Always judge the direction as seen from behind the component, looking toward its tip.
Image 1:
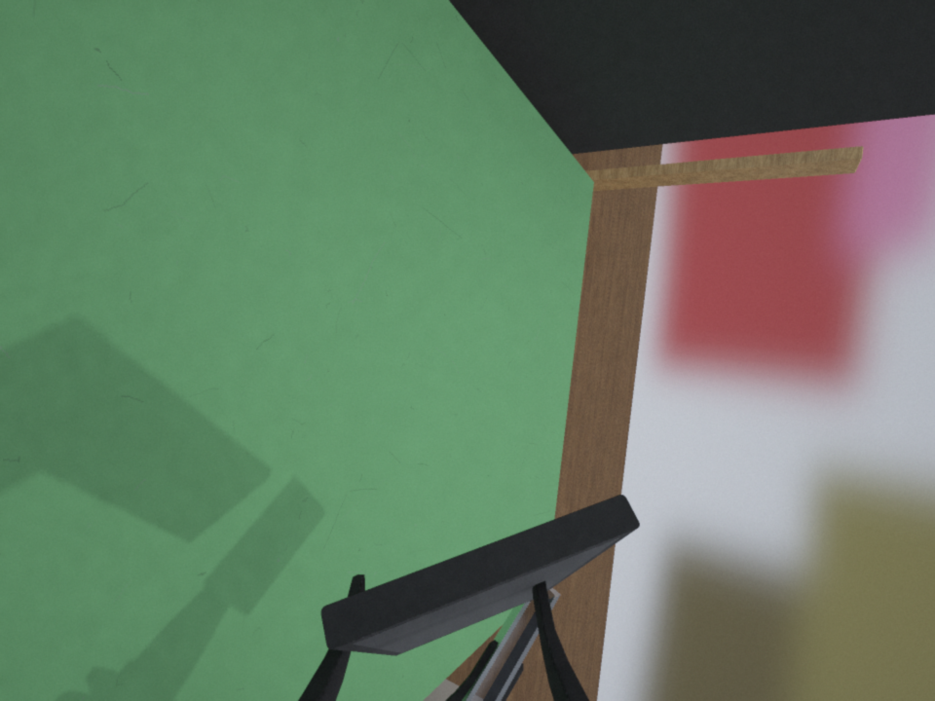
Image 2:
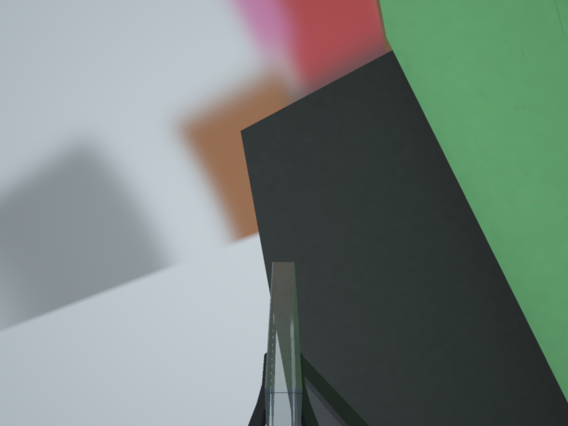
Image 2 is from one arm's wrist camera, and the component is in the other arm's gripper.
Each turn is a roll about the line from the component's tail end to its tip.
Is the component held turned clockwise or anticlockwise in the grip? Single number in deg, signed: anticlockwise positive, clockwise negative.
+21
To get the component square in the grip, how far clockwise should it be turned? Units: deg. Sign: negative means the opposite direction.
+21
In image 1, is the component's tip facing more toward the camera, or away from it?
Away
